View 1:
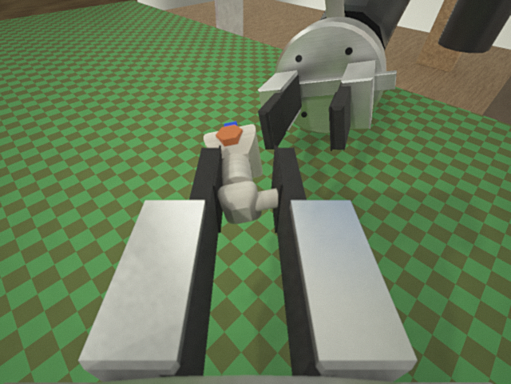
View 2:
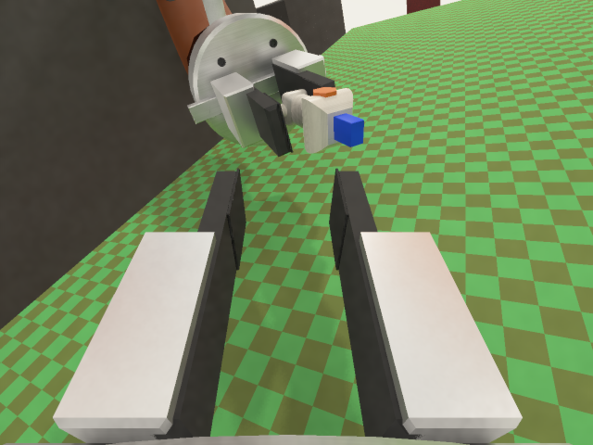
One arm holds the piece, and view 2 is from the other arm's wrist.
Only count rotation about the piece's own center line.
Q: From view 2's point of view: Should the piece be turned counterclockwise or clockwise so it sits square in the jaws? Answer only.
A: Counterclockwise
